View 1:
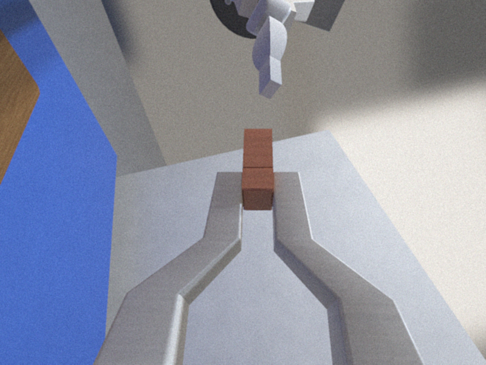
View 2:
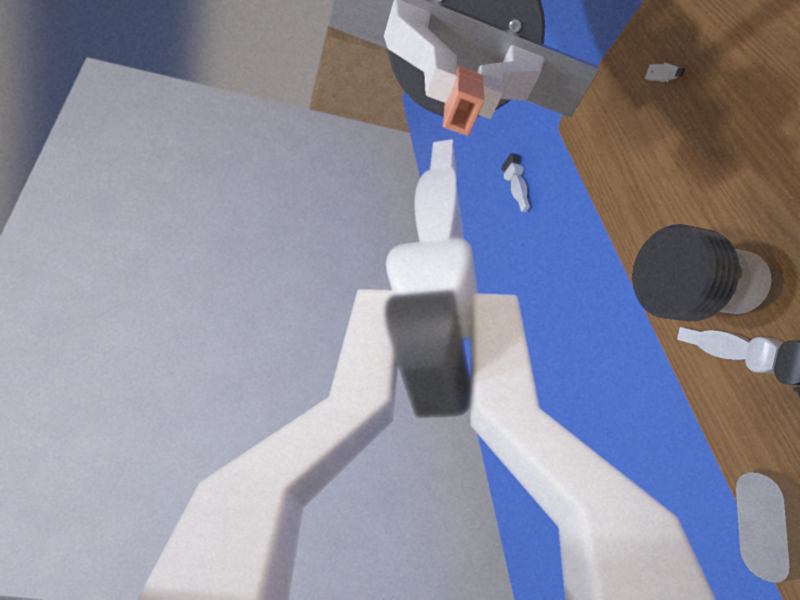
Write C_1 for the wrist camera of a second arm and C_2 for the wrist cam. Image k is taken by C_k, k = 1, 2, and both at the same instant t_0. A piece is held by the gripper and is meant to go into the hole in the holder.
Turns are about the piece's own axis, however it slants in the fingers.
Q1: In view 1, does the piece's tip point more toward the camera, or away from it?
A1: Toward
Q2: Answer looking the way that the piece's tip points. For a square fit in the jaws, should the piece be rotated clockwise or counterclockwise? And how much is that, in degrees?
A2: Clockwise, 11 degrees
